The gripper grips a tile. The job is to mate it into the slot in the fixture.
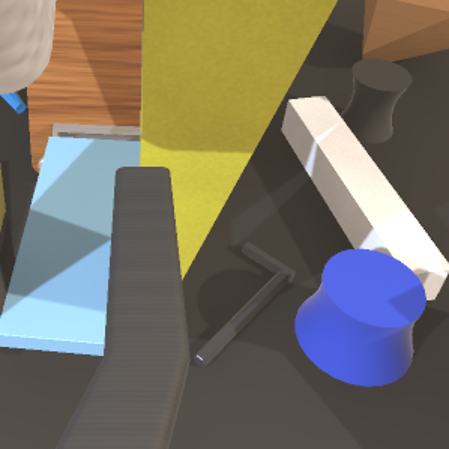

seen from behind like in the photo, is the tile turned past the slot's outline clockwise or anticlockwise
anticlockwise
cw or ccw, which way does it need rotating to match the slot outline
cw
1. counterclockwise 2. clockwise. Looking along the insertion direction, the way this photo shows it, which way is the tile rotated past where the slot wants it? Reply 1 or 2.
1
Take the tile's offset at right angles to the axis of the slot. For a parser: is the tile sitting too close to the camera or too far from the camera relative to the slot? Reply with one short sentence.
It is too close to the camera.
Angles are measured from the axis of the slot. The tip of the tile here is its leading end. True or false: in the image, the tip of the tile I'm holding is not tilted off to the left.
True
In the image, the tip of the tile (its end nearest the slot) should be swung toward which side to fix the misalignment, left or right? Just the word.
left
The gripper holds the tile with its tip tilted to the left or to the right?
The tip is tilted to the right.
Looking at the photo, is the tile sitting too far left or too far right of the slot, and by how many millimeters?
Too far left, 3 mm
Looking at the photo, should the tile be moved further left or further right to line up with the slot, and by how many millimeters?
Further right, 3 mm
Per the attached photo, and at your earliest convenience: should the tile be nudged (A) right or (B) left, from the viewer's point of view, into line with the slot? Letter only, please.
A
